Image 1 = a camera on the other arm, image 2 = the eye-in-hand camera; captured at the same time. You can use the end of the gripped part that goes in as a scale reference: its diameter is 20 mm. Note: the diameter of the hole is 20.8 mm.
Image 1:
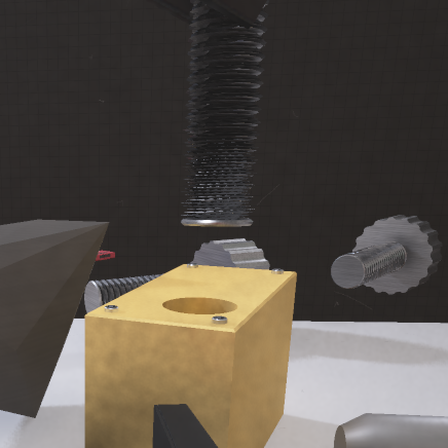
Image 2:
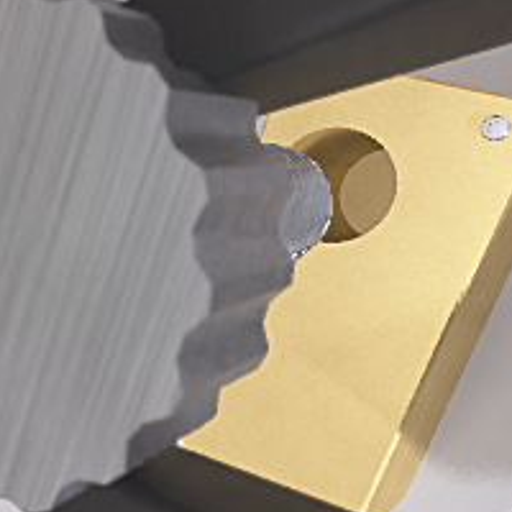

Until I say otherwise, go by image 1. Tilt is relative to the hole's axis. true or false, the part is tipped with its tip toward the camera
true
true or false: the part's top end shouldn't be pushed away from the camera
true
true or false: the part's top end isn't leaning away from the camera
false
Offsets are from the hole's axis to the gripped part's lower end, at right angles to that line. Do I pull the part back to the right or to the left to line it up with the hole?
left
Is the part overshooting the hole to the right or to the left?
right
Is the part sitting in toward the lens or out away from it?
out
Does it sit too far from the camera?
Yes.
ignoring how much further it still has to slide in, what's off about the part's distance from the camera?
it's too far
